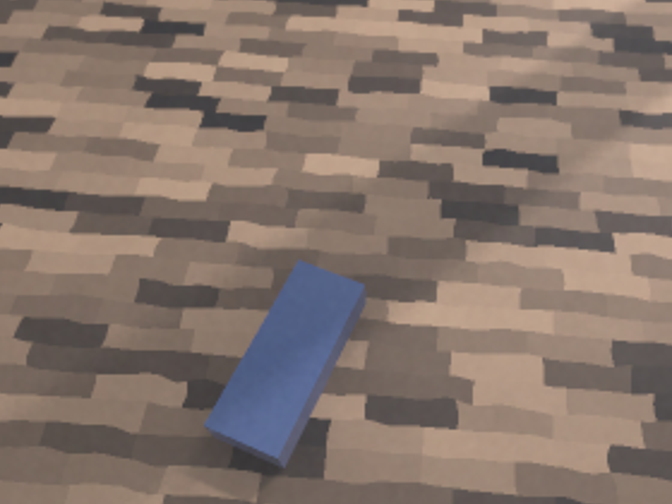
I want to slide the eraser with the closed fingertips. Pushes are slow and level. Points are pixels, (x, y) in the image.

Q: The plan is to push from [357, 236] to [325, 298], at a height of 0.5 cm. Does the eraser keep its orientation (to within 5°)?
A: Yes.
